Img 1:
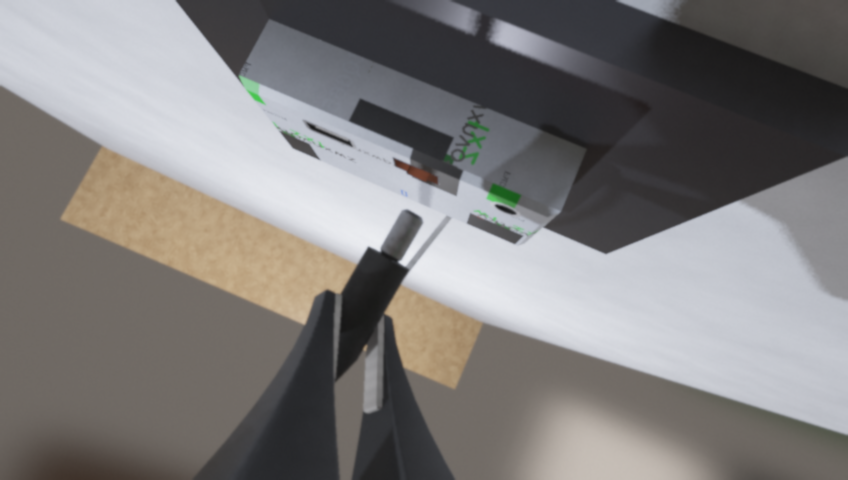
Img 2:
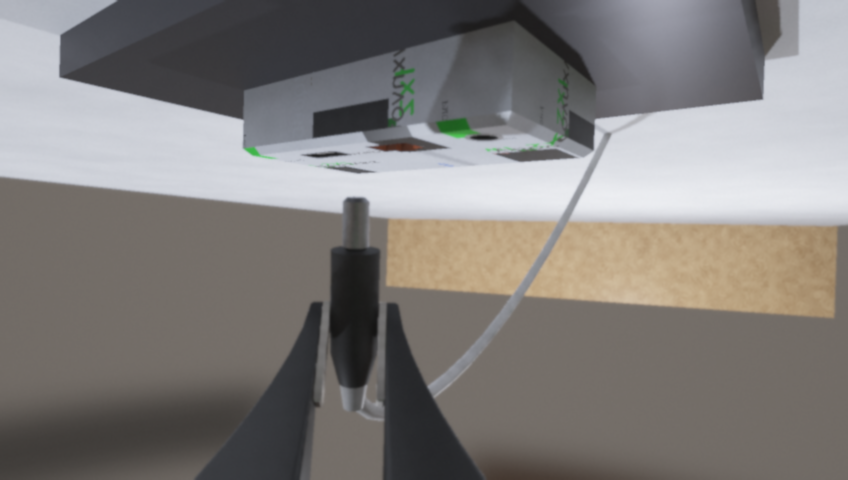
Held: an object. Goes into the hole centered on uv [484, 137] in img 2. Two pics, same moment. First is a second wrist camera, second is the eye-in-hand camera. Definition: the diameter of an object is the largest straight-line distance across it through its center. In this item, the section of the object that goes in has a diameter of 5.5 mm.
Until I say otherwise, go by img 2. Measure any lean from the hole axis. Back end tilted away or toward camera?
away

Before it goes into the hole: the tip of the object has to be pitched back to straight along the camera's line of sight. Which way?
Away from the lens

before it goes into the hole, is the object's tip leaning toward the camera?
yes

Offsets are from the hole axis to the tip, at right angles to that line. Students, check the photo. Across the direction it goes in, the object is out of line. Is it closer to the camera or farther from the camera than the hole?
Closer

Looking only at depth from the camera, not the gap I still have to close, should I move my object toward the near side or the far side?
Toward the far side.

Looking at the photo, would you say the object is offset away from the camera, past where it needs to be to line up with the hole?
No

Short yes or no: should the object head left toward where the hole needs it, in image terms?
No
